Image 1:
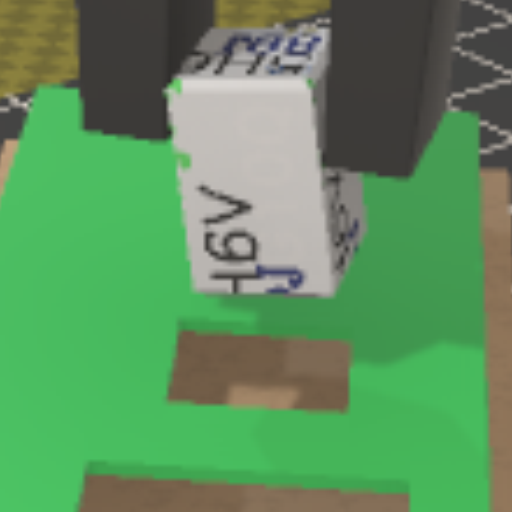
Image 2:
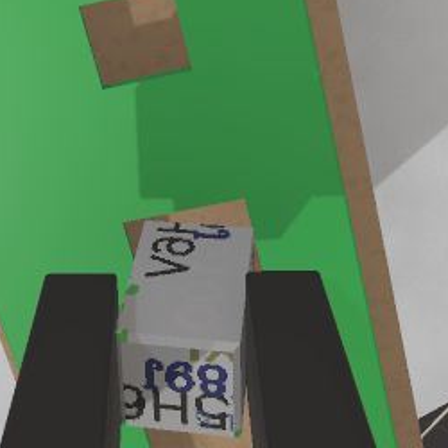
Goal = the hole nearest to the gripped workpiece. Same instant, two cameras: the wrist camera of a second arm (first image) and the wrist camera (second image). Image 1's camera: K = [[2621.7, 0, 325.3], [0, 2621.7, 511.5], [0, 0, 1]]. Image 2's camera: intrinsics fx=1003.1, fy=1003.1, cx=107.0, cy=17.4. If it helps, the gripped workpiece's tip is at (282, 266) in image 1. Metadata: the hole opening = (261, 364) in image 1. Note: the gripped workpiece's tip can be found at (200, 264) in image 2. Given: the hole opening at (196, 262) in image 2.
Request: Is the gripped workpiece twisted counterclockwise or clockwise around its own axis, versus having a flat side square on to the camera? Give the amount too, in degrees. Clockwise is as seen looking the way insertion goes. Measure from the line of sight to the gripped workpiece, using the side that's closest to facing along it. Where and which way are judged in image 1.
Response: Clockwise, 18°

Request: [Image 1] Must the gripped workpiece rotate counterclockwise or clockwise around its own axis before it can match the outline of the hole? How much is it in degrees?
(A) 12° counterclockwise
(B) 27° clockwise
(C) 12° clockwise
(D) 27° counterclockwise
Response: A

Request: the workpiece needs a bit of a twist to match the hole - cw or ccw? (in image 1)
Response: ccw

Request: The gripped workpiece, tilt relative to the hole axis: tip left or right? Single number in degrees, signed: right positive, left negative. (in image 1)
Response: 9

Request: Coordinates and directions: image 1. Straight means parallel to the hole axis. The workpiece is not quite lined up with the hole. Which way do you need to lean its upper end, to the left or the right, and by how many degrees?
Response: To the right, 9°

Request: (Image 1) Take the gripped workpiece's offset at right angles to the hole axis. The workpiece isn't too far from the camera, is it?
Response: Yes, it is.

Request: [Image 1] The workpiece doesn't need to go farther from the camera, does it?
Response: No, it doesn't.

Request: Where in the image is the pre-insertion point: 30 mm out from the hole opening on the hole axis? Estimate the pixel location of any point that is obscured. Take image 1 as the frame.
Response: (273, 108)

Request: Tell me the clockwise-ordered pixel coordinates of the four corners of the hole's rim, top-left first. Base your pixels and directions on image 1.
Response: (180, 318), (352, 329), (347, 413), (165, 401)

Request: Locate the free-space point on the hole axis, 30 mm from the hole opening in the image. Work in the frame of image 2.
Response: (203, 399)

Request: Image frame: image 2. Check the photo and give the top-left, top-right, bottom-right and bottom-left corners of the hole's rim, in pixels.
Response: (122, 222), (244, 198), (269, 300), (152, 321)

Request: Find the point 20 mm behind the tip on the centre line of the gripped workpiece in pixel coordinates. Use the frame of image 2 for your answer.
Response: (182, 361)

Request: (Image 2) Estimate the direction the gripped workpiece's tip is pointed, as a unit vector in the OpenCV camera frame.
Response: [0.20, -0.41, 0.89]

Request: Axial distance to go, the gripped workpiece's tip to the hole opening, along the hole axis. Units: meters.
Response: 0.0091 m

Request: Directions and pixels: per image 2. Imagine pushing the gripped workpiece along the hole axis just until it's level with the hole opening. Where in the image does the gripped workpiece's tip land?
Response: (198, 229)

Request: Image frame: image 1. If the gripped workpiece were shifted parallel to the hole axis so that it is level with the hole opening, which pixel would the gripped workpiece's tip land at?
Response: (279, 340)
